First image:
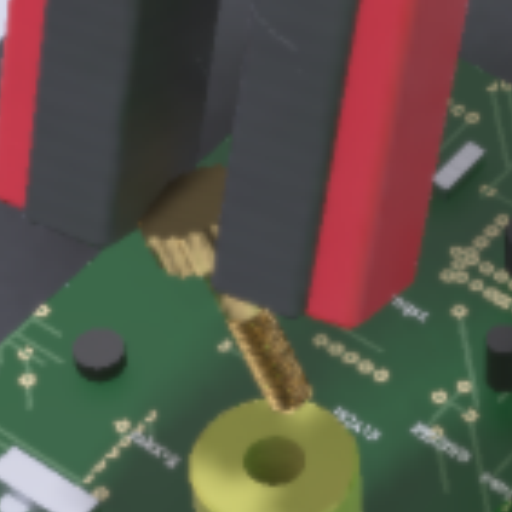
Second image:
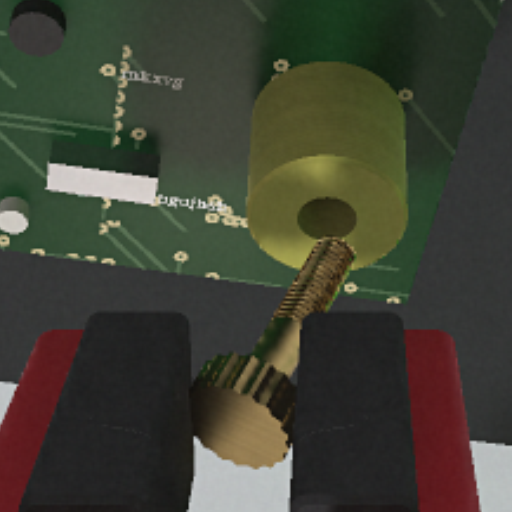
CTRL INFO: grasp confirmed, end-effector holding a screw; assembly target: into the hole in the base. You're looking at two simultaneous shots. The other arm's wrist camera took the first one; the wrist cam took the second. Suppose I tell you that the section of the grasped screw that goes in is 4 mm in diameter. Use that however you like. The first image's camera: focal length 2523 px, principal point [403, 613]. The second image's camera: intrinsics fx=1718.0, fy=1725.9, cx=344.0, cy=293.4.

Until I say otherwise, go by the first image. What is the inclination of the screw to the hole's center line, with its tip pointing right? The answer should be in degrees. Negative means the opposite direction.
+18
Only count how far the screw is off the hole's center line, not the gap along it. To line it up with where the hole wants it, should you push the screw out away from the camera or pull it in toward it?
Pull in
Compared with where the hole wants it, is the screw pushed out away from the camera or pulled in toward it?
Pushed out
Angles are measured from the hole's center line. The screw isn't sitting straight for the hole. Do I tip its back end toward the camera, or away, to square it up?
Toward
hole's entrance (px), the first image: [274, 460]
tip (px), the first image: [291, 399]
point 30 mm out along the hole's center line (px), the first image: [252, 228]
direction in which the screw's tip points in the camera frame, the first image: [0.34, 0.67, 0.66]
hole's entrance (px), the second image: [327, 219]
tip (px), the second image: [336, 251]
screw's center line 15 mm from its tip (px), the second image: [269, 367]
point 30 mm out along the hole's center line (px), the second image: [324, 476]
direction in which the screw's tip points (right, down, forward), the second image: [0.37, -0.66, 0.65]
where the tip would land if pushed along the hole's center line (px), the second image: [336, 201]
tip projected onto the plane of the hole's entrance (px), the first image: [295, 445]
